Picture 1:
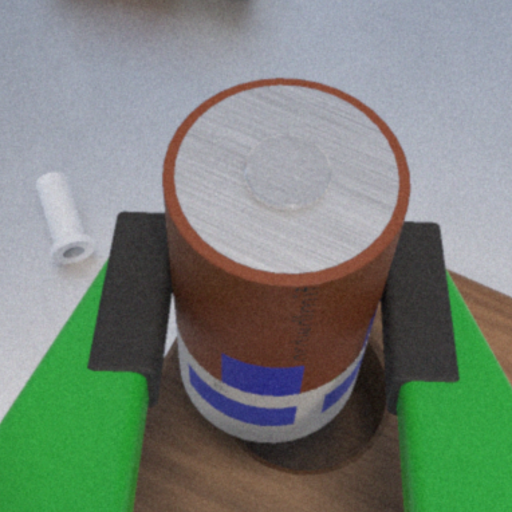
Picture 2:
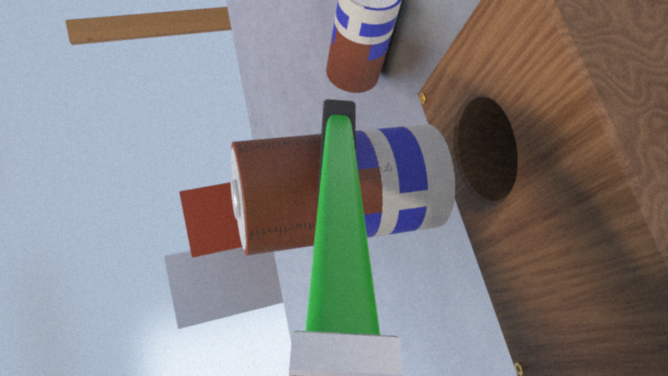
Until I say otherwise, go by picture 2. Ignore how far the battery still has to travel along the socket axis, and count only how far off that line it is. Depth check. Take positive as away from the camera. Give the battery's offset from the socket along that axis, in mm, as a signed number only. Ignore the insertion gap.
+5.4
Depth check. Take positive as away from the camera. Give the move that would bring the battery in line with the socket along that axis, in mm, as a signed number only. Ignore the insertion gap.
-5.4
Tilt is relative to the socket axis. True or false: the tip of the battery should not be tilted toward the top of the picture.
False
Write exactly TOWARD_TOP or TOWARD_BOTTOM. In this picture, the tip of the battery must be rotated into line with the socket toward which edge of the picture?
TOWARD_TOP
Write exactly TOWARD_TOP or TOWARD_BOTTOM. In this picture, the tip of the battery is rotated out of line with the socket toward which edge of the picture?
TOWARD_BOTTOM
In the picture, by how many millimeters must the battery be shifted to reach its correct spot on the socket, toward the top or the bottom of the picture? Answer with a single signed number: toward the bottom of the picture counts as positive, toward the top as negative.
-5.0 mm
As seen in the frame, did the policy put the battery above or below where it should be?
Below
